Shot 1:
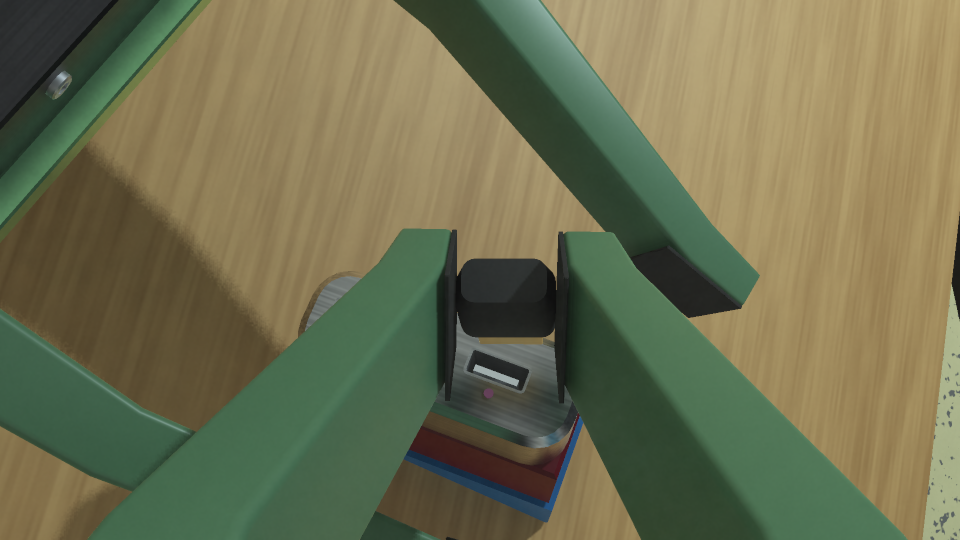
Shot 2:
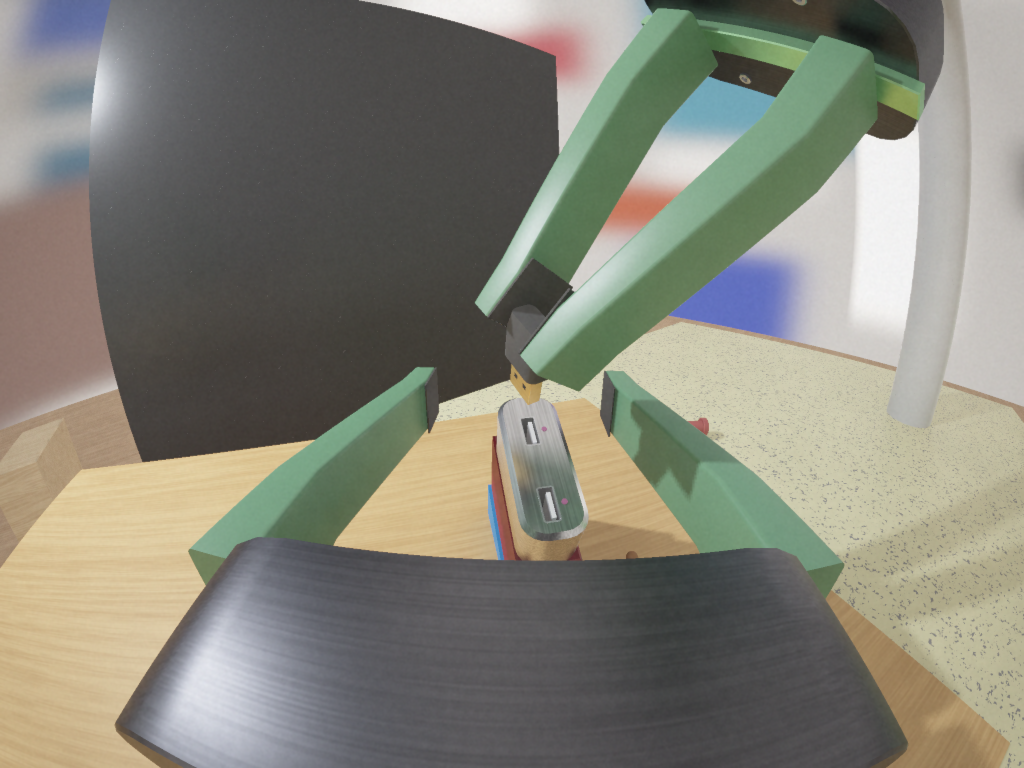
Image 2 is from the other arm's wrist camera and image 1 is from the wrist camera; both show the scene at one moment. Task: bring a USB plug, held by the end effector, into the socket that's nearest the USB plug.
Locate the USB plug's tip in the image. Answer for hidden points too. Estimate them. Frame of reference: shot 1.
[511, 333]
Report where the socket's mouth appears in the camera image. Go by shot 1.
[497, 370]
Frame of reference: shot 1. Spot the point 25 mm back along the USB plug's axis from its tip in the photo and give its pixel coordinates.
[505, 290]
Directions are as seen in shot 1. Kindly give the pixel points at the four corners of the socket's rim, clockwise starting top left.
[473, 349], [529, 370], [521, 391], [465, 370]
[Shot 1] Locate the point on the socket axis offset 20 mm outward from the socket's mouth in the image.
[497, 344]
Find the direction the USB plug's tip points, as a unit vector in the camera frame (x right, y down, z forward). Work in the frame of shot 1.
[0.06, 0.34, 0.94]
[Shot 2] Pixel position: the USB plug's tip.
[524, 390]
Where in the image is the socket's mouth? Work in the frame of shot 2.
[530, 430]
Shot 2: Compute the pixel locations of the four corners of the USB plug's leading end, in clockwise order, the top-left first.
[509, 380], [521, 376], [539, 401], [527, 405]
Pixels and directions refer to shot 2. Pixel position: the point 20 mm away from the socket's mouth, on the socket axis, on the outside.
[535, 392]
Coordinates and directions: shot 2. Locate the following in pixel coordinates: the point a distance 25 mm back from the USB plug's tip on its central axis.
[531, 333]
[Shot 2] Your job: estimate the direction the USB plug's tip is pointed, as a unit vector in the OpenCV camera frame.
[-0.06, 0.67, 0.74]
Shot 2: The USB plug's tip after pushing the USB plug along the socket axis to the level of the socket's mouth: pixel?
[520, 428]
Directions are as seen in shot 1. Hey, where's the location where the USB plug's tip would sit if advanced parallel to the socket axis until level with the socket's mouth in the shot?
[510, 358]
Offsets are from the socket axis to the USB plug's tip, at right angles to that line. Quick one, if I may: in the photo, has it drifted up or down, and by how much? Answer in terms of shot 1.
Up, 2.4 mm
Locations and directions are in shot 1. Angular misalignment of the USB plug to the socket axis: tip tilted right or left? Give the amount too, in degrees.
Right, 2.9 degrees
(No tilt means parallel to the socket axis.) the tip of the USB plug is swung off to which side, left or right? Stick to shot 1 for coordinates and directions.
right
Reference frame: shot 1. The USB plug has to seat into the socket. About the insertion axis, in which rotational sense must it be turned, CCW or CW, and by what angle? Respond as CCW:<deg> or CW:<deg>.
CW:19.5
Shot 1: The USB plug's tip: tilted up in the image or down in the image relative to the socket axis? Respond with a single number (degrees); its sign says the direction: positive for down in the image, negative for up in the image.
0.9
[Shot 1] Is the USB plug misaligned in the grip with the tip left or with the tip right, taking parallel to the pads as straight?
Right
